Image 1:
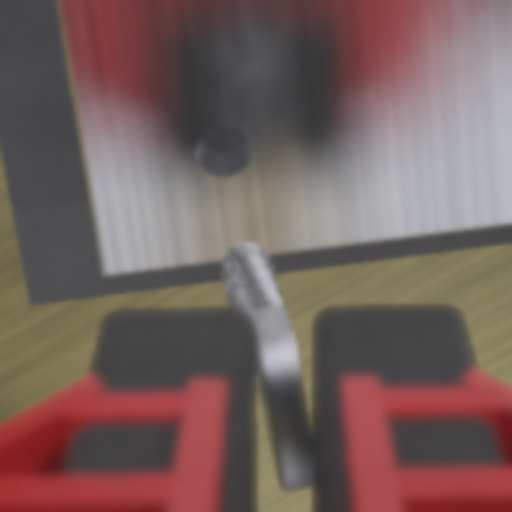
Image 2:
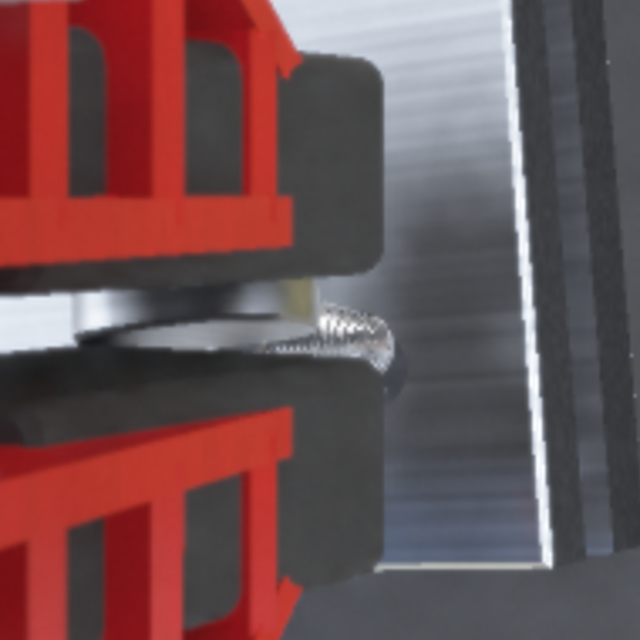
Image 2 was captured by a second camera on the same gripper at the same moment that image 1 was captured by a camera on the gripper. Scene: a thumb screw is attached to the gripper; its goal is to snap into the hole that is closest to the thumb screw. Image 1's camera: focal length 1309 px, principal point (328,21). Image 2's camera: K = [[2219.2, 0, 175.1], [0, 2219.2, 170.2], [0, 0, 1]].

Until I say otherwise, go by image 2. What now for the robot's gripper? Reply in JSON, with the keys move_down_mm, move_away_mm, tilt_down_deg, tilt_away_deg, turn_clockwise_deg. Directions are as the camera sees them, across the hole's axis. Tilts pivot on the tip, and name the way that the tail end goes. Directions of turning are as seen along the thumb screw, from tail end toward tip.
{"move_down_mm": 1.1, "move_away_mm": 5.0, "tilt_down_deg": 6, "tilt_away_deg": 2, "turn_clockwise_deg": 0}
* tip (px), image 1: (245,264)
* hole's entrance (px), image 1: (223,152)
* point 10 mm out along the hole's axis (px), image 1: (224,203)
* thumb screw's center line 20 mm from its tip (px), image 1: (286,415)
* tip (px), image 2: (362,349)
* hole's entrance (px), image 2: (371,368)
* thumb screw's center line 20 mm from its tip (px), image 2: (174,307)
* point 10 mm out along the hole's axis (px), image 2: (289,372)
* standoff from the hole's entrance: 0.011 m
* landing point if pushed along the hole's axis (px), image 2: (447,346)
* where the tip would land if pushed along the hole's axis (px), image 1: (242,204)
